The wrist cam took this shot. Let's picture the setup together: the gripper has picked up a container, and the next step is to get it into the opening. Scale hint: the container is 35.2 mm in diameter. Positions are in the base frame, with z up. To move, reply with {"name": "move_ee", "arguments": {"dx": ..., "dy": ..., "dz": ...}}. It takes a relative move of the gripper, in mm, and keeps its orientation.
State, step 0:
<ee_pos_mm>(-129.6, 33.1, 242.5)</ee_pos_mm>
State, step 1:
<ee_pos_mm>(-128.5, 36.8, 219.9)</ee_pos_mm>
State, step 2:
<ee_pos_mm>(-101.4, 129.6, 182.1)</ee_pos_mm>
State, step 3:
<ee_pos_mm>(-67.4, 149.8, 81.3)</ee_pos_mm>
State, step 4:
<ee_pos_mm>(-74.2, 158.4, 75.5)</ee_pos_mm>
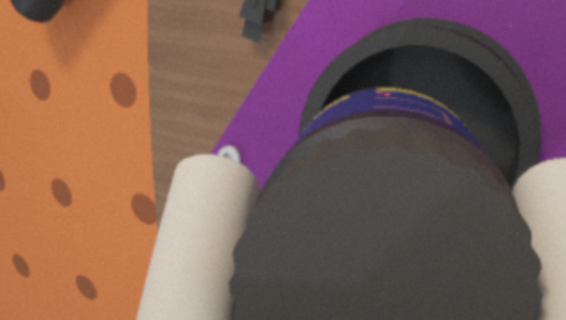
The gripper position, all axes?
(-74.2, 158.4, 75.5)

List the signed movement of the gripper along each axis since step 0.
(55.4, 125.3, -167.0)
